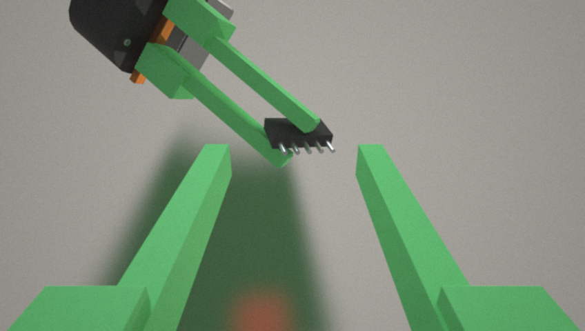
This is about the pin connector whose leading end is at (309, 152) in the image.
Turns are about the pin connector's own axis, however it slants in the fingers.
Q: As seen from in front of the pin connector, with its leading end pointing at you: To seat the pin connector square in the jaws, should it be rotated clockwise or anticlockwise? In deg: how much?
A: 29.9° clockwise
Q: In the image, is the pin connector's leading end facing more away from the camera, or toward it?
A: Toward
